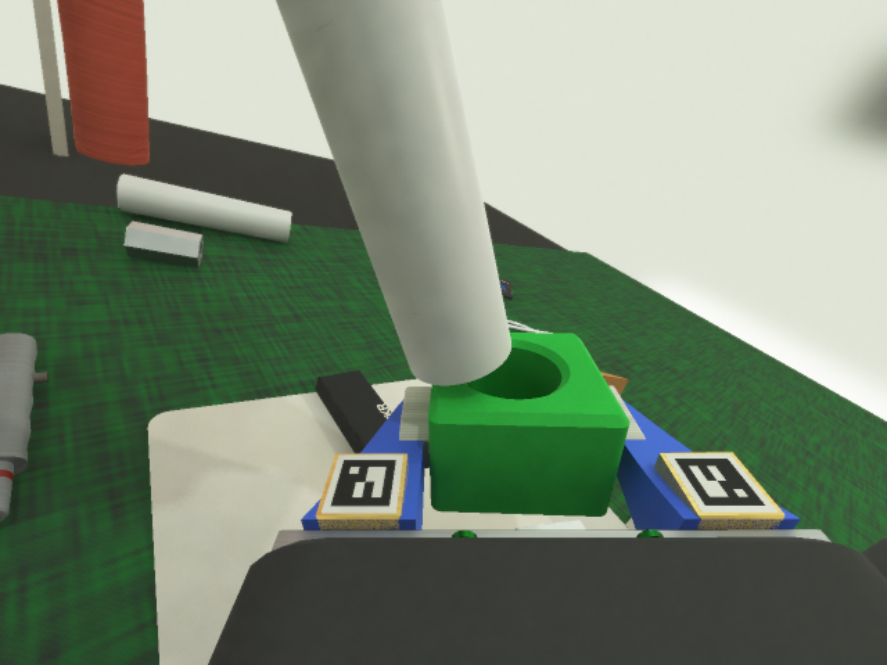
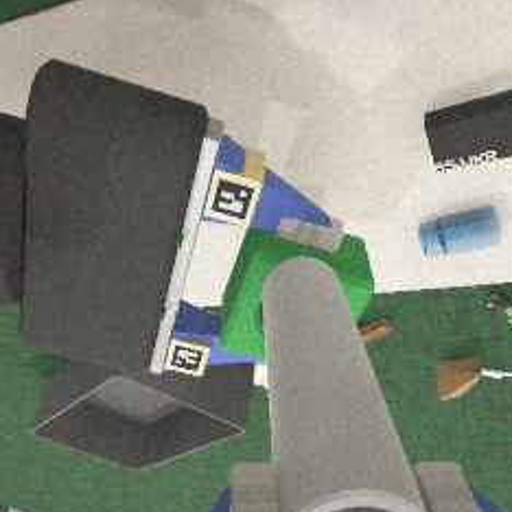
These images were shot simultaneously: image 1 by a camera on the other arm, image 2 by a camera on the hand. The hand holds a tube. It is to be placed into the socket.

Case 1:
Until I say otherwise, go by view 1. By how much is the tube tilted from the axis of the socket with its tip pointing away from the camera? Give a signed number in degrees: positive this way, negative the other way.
5

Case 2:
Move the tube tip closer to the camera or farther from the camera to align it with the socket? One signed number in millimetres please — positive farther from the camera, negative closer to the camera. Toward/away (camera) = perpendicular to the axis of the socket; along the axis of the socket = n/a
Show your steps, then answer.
View 1: tip at (459, 352), socket at (509, 365)
View 2: tip at (301, 294), socket at (297, 316)
Let g be the gap along the axis, d the offset away from view 1's camera, and s the offset to the right in view 1
s ≈ -14.1 mm
In view 1 it looks 2.3 mm out along the axis: 0.86 g + 0.51 d + 0.04 s = 2.3
In view 2 it looks 2.2 mm across the axis (right is positive): 0.87 d - 0.5 s = 2.2
Solving: g = 6.6 mm, d = -5.6 mm
So: 5.6

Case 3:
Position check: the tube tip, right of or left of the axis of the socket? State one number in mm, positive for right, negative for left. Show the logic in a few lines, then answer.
Tip at (459, 352), socket at (509, 365)
Gap along the axis ≈ 6.5 mm
Pushed straight in, it lands at (459, 372)
Its miss has a component of 50.1 px left
Scale that way ≈ 3.55 px/mm
Offset = 50.1 / 3.55 = 14.1 mm
So: -14.1
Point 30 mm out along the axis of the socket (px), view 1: (518, 263)
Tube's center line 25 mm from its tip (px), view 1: (435, 267)
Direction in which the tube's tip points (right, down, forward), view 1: [0.25, 0.84, 0.48]
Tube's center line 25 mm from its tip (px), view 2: (307, 324)
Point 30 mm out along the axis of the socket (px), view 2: (302, 371)
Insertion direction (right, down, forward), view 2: [0.00, -0.70, 0.71]
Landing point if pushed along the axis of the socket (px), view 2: (300, 284)

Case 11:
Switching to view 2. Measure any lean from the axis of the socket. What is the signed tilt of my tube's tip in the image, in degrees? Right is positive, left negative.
-2°

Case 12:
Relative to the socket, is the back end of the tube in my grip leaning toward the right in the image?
Yes
